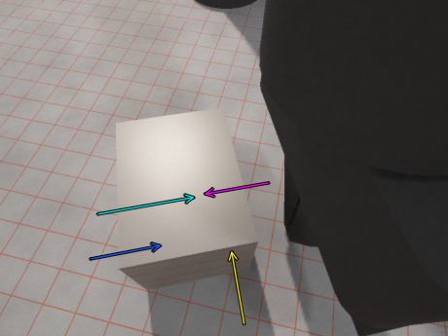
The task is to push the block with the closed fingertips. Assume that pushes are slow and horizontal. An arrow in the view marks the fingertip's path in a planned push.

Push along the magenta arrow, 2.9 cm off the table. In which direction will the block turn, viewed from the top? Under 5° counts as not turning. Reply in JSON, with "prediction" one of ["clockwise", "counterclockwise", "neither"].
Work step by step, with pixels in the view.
The push goes from (268, 182) to (205, 193).
In the view, it goes mostly left.
The center of mass is at (184, 199).
The push's line passes through the center of mass.
Pushing left, through the center of mass, slides it with almost no turn.
Answer: {"prediction": "neither"}
